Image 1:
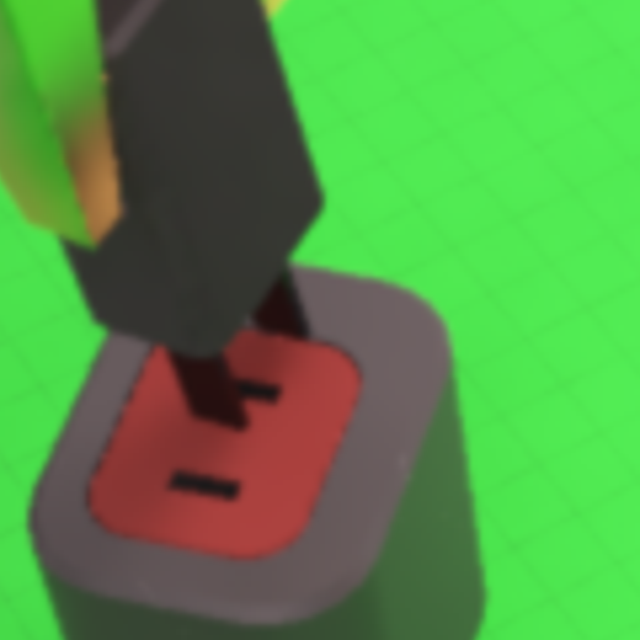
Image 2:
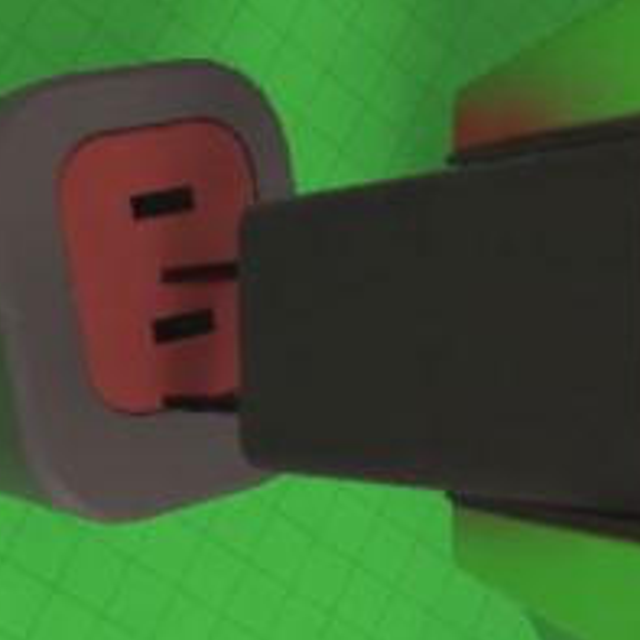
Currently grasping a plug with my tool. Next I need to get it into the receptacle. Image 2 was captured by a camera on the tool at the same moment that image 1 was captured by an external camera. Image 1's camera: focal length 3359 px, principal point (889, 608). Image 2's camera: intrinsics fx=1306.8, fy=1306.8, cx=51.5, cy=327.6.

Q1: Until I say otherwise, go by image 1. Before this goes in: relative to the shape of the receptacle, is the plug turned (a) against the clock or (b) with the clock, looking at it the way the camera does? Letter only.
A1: b
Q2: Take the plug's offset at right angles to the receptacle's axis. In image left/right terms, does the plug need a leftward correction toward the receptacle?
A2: Yes
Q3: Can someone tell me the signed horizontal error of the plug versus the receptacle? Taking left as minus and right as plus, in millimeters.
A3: +4.1 mm
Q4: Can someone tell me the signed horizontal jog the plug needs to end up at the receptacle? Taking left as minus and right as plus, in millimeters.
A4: -4.1 mm
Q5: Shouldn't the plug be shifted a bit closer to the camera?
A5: Yes
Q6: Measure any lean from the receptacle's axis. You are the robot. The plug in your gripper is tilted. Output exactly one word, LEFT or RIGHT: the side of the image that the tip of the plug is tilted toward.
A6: RIGHT
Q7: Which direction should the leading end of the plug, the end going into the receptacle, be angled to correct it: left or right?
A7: left
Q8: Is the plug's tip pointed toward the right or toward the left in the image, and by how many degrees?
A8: Toward the right, 5°
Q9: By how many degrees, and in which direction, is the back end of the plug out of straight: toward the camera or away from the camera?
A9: 3°, away from the camera
